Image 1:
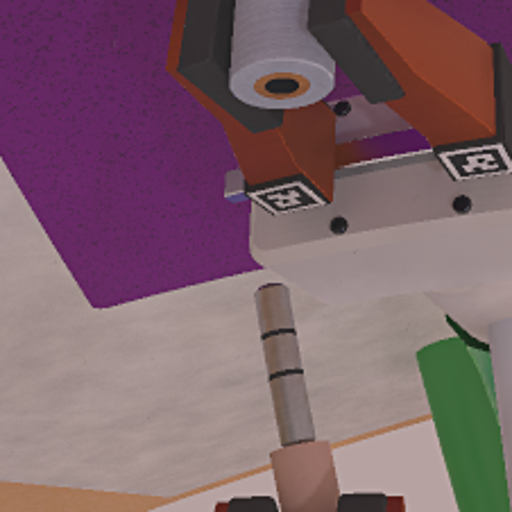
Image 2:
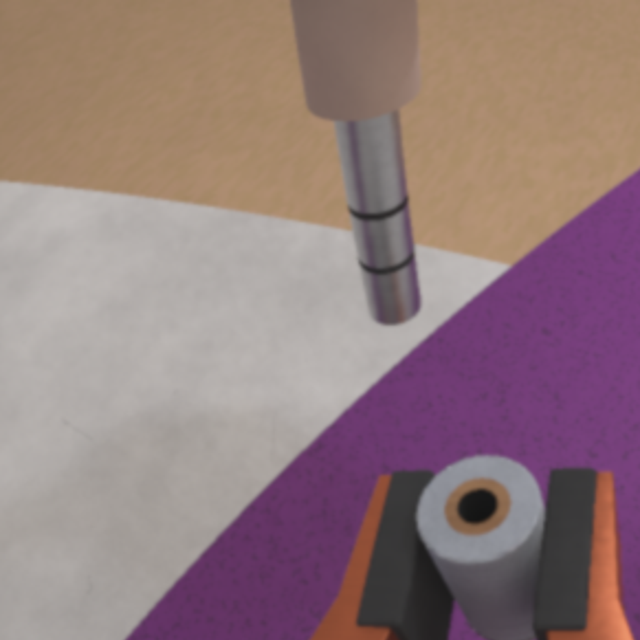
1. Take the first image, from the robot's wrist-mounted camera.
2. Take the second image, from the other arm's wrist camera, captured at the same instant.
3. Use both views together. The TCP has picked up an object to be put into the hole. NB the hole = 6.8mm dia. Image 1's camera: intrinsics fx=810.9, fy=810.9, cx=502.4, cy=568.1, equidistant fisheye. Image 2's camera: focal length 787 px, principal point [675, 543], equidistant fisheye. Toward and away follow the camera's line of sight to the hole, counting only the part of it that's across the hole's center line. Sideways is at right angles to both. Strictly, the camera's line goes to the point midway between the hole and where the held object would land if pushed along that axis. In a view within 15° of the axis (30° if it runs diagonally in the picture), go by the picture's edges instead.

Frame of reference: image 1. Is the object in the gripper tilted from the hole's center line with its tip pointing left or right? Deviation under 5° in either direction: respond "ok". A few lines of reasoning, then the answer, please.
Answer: Tip at [270, 287]
30 mm back along its center line: [299, 447]
If it were straight, that would be at [274, 451]
The difference has a component of 24.7 px right
At about 5.64 px/mm, that's 24.7 / 5.64 = 4.4 mm
Its tail end leans asin(4.4 / 30) = 8° that way, so its tip points left
Answer: Left
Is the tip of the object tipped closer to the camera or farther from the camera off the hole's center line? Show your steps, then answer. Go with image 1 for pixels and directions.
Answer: If it were straight, the object would be seen about 74° from end-on
It's seen about 72° from end-on
Its tail end leans 74 - 72 = 2° closer to the camera, so its tip points farther from the camera
Answer: Farther
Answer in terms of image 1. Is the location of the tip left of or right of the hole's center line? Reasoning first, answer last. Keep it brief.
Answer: Tip at [270, 287], hole at [281, 86]
Gap along the axis ≈ 41.7 mm
Pushed straight in, it lands at [273, 86]
Its miss has a component of 8.4 px left
Scale that way ≈ 5.17 px/mm
Offset = 8.4 / 5.17 = 1.6 mm
Answer: Left
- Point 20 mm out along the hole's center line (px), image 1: [279, 176]
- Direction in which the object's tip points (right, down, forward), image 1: [-0.20, -0.98, -0.08]
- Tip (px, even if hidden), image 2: [396, 311]
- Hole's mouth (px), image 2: [477, 506]
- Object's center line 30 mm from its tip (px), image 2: [363, 91]
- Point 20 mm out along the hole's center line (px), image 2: [447, 427]
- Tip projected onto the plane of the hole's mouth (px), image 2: [468, 503]
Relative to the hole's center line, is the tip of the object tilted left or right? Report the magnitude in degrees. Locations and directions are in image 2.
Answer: Left, 7°
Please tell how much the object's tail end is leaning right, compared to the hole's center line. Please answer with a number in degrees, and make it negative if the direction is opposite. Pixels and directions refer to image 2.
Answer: 7
